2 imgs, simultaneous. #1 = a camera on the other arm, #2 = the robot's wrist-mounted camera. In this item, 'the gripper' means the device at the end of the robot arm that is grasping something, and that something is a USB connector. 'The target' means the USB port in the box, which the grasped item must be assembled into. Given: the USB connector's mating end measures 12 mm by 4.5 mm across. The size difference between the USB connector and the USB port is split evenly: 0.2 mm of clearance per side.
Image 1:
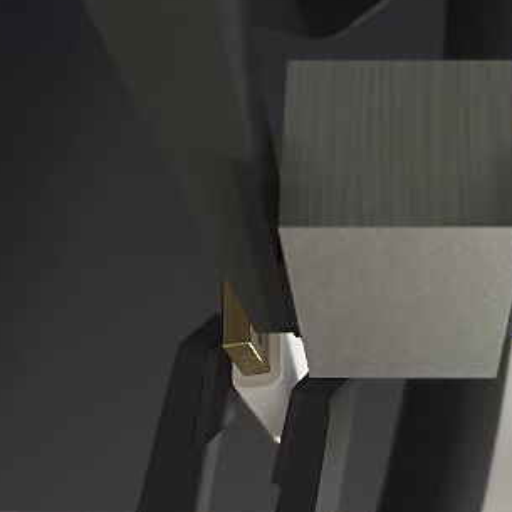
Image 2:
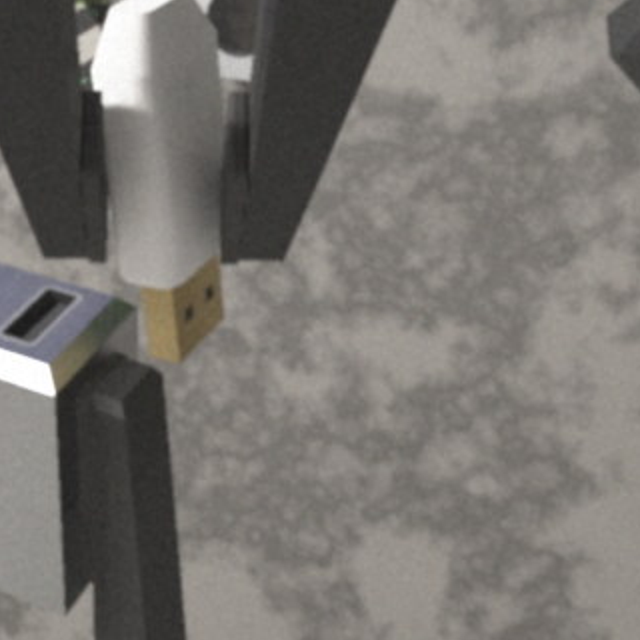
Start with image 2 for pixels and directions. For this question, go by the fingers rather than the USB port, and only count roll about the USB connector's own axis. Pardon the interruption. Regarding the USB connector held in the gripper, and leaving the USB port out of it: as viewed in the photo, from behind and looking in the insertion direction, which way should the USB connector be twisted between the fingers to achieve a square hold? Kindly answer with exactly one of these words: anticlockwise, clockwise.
anticlockwise
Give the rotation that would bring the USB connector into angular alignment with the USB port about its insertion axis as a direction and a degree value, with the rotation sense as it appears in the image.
anticlockwise 4.0 deg
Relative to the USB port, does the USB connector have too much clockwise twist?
Yes.
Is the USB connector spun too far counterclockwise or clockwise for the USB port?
Clockwise
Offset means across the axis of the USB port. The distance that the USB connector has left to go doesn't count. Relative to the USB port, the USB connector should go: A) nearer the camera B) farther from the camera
B
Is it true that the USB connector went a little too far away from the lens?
No
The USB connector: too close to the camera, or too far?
Too close
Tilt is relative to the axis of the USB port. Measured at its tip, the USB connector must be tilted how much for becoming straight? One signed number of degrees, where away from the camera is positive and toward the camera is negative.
+4.4°
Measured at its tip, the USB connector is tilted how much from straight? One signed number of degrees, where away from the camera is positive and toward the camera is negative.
-4.4°
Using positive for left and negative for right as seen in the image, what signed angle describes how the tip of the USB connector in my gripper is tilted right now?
-6.5°
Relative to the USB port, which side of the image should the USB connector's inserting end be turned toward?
Left
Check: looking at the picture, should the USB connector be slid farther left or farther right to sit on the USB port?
Farther left
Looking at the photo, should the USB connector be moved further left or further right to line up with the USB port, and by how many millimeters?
Further left, 19.5 mm
